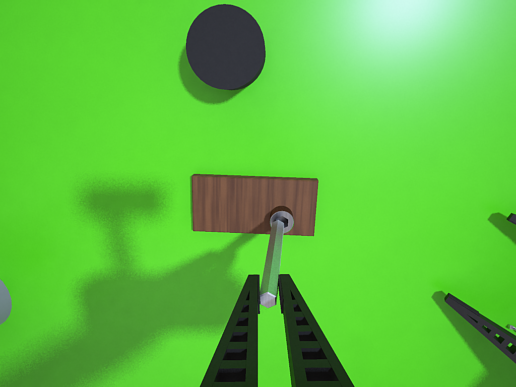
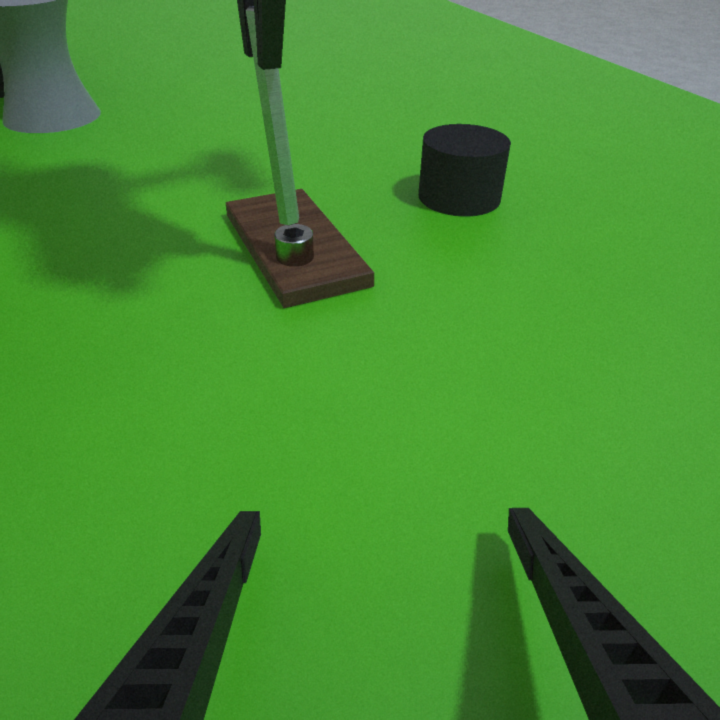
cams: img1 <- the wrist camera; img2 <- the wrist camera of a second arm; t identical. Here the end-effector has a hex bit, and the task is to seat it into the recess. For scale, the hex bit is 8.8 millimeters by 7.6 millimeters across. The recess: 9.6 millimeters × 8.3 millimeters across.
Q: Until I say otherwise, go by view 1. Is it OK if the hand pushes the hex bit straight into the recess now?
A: Not yet. Swing the hex bit's back end 5 degrees right and 3 degrees to the near side, pivoting on its tip. Roll it 3 degrees clockwise, as seen from its back end. Move the hex bit 2.7 mm right. Then slide it straight in.
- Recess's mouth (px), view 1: (281, 222)
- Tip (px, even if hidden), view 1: (278, 225)
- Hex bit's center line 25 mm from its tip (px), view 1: (275, 243)
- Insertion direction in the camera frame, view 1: [0.04, -0.28, 0.96]
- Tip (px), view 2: (289, 221)
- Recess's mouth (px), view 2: (293, 232)
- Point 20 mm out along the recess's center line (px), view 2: (291, 188)
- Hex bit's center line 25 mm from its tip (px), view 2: (281, 163)
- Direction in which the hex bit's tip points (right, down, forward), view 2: [0.07, 0.79, 0.61]
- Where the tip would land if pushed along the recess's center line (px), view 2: (290, 230)
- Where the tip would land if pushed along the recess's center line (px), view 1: (277, 223)
